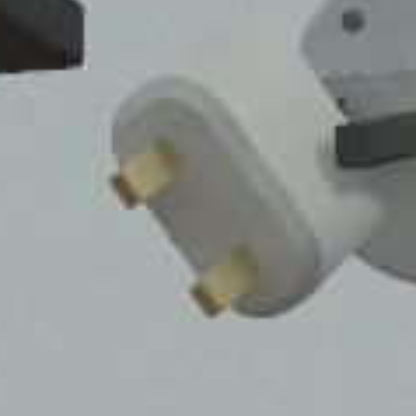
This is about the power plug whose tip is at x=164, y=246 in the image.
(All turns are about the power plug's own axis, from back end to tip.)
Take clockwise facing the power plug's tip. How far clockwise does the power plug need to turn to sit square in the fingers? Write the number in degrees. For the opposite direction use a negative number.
27
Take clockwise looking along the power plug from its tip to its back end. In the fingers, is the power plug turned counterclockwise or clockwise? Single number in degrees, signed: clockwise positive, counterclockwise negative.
-27
